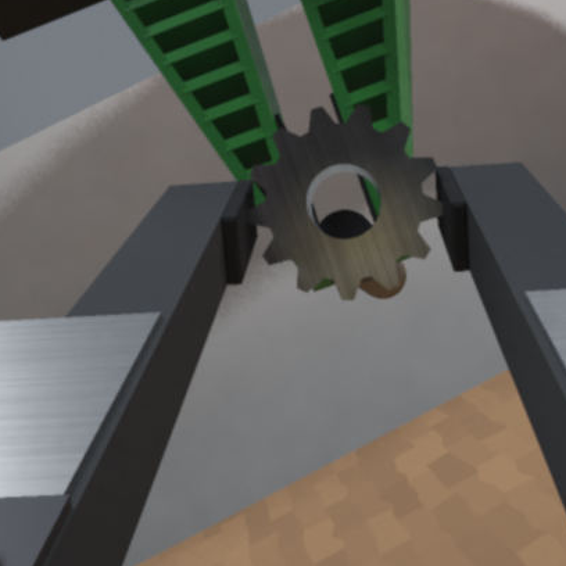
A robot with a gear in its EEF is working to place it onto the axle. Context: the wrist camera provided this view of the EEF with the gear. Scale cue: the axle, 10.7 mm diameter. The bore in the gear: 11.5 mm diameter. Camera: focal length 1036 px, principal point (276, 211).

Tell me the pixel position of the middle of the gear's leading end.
(345, 205)
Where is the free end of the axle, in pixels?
(344, 240)
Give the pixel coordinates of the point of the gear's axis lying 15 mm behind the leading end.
(344, 201)
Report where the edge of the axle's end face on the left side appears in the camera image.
(314, 240)
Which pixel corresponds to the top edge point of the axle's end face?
(344, 209)
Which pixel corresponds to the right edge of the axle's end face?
(375, 239)
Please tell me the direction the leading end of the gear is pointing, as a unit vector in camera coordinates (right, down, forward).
[0.09, 0.03, 1.00]
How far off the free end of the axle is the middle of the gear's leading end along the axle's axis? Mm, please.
Unclear from nearly end-on: roughly 0 to 12 mm. A side view would settle it.
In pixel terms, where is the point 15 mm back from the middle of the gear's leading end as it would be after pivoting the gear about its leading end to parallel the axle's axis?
(336, 193)
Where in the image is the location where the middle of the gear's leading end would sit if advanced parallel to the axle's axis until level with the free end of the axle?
(349, 210)
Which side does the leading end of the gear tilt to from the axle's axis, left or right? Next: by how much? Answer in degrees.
Left, 4°
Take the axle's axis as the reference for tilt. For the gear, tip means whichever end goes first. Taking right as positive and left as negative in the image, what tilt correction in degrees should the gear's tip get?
4°
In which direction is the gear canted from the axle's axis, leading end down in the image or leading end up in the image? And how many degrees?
Up, 5°
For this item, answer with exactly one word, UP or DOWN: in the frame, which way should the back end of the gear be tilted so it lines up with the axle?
UP
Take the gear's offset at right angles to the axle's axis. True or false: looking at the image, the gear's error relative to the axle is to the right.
True
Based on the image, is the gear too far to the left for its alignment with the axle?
No
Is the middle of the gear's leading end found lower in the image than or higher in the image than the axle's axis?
Higher
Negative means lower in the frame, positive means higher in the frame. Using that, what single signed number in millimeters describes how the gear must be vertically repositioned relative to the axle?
-5.2 mm
